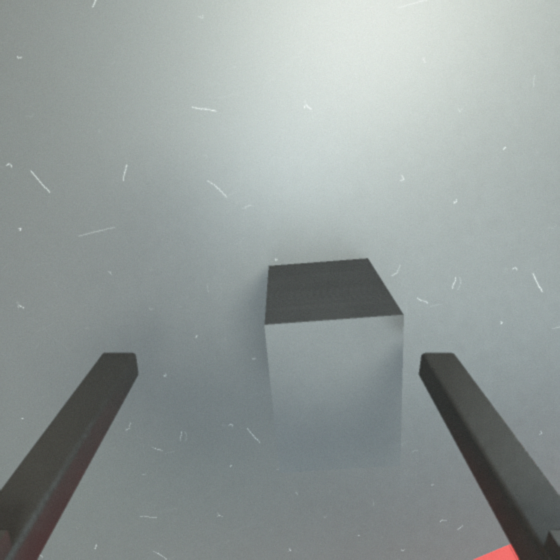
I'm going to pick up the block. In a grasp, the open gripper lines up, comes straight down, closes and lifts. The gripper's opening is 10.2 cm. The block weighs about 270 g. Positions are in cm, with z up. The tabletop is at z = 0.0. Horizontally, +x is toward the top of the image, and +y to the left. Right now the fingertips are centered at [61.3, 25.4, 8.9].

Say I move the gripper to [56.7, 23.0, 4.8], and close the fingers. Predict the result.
It's held firmly, and lifts cleanly.
